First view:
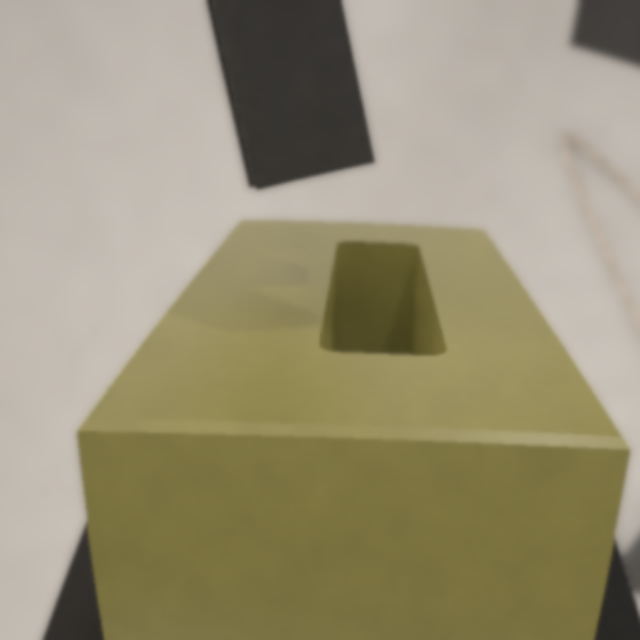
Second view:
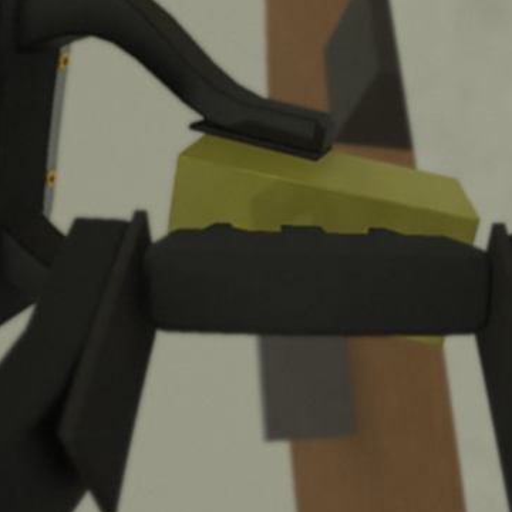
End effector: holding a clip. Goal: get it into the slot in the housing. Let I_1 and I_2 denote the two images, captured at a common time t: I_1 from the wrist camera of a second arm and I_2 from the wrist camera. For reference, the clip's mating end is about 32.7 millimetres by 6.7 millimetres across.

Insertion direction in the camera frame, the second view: [-0.03, -0.27, 0.96]
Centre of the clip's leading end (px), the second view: (299, 244)
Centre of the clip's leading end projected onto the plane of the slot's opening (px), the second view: (303, 229)
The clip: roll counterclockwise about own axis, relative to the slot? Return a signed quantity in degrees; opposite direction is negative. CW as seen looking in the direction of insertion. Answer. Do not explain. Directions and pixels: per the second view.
9
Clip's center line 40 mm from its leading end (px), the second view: (318, 283)
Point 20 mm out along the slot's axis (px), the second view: (303, 310)
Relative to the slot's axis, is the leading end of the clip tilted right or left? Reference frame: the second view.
Left
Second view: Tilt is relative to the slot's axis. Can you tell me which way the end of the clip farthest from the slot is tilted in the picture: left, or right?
Right
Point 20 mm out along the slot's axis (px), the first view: (395, 18)
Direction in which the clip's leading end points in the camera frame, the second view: [-0.18, -0.04, 0.98]
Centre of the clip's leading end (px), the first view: (298, 178)
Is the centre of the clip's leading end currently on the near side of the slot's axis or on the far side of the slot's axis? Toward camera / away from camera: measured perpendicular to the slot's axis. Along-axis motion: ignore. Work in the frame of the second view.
Near side
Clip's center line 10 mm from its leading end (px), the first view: (267, 42)
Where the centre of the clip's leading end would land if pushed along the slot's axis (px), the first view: (295, 290)
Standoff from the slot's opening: 8.2 mm
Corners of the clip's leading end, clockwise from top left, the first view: (248, 188), (323, 170), (377, 163), (256, 191)
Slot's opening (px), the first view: (380, 284)
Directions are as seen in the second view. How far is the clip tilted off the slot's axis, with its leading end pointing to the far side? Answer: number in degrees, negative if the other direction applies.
15
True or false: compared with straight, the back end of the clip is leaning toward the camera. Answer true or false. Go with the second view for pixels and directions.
true
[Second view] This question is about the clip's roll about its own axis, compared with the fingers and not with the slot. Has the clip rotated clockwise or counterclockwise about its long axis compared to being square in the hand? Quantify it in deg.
0 deg
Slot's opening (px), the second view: (312, 263)
